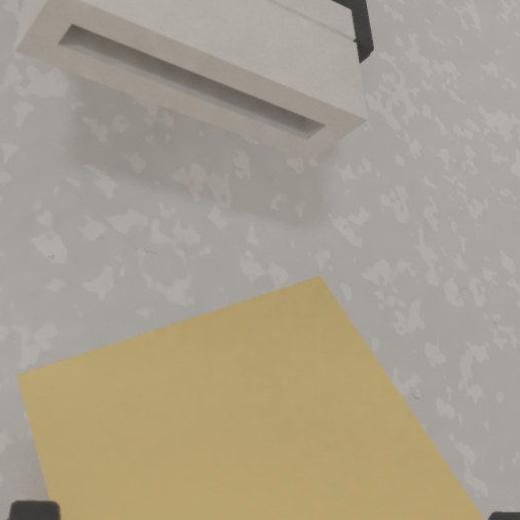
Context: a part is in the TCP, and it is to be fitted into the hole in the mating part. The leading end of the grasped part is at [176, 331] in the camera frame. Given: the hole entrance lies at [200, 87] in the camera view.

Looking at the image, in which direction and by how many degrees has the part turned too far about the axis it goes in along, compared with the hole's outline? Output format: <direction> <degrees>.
counterclockwise 28

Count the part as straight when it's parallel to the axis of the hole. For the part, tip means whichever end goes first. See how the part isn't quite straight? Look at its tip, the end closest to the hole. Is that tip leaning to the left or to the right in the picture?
Left

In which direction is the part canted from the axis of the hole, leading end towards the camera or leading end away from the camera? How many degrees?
away, 14 degrees

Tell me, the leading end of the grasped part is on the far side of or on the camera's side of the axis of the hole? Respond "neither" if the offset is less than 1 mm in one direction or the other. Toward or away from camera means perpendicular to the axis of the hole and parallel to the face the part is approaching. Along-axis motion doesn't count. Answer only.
far side

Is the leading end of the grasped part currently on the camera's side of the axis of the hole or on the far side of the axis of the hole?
far side

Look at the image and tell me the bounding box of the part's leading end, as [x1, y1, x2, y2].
[16, 274, 319, 393]

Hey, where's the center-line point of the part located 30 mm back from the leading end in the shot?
[249, 489]

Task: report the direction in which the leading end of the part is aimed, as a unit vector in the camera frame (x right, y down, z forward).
[-0.36, -0.63, 0.69]

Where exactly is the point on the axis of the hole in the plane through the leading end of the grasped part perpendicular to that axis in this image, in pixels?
[201, 300]

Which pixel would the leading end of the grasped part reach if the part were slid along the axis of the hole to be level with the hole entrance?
[179, 131]
